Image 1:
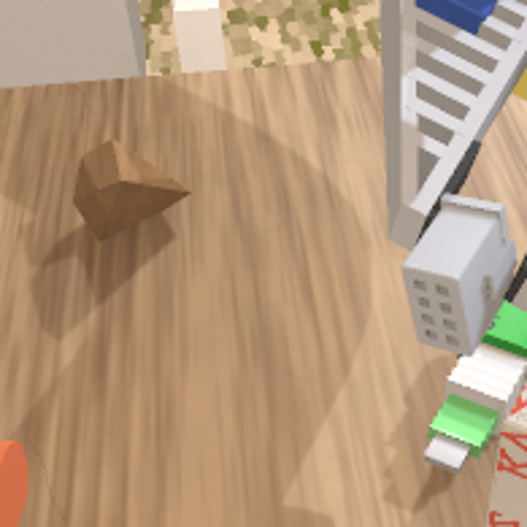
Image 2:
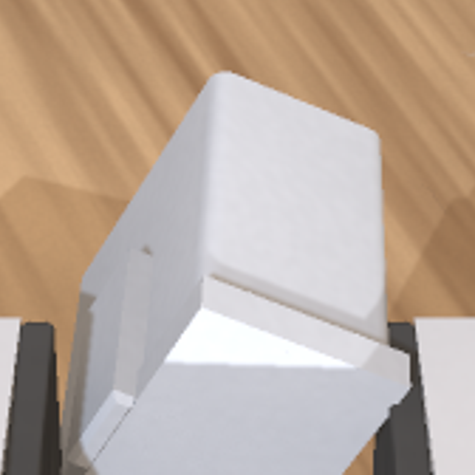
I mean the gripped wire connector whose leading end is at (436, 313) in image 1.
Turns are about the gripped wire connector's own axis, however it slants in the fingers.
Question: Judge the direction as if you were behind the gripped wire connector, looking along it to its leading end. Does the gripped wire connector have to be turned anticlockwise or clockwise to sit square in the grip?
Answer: Anticlockwise
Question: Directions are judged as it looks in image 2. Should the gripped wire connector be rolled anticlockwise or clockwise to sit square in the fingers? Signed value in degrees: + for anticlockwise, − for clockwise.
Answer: 25.9
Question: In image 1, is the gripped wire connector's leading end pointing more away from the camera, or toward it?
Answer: Toward
